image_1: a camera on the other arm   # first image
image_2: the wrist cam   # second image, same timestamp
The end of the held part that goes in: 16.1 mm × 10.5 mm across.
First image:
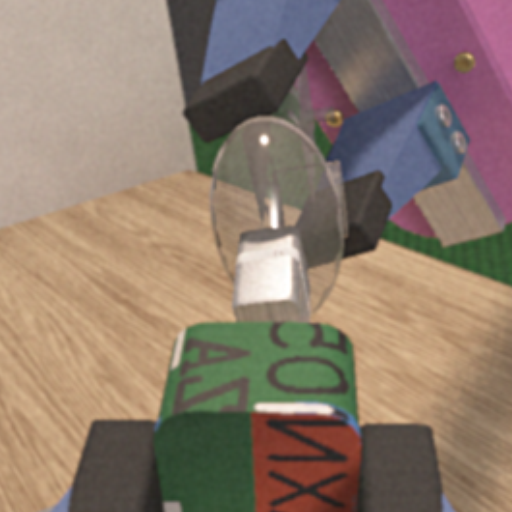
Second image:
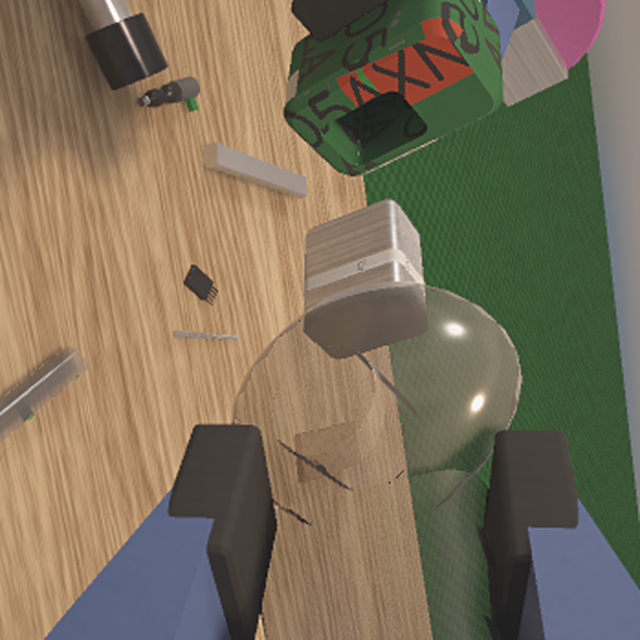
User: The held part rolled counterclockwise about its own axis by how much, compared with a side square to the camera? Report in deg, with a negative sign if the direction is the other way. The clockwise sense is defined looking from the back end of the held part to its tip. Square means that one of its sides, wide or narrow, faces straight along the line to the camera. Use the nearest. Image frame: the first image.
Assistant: -13
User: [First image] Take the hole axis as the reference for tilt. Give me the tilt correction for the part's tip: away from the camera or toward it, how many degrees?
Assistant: Toward the camera, 6°
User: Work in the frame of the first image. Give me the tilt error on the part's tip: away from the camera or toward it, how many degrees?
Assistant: Away from the camera, 6°
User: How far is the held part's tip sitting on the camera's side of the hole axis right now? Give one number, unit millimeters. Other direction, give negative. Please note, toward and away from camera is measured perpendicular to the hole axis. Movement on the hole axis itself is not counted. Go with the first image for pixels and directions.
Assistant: 0.0
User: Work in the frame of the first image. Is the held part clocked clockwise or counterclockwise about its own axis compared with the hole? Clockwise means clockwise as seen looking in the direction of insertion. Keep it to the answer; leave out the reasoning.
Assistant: clockwise
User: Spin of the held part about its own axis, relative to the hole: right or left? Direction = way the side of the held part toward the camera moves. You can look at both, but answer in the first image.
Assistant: left
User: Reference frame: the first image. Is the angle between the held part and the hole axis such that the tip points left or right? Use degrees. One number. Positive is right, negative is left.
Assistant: 0
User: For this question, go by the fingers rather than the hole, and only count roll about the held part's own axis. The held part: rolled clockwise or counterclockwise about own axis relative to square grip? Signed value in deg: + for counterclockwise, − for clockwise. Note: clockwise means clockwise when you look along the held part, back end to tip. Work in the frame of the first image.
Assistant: +24
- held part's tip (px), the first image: (272,337)
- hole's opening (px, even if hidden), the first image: (256,444)
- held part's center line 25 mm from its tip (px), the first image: (277,241)
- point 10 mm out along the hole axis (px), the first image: (260,393)
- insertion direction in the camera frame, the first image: [-0.05, 0.62, -0.78]
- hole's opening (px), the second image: (373,130)
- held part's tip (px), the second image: (362,233)
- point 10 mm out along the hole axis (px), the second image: (371,173)
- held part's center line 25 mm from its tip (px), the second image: (367,368)
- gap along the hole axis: 23.4 mm
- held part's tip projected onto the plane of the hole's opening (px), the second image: (369,126)
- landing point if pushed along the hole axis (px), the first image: (265,444)
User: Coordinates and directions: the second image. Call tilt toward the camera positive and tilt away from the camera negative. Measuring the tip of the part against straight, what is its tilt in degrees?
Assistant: -4°
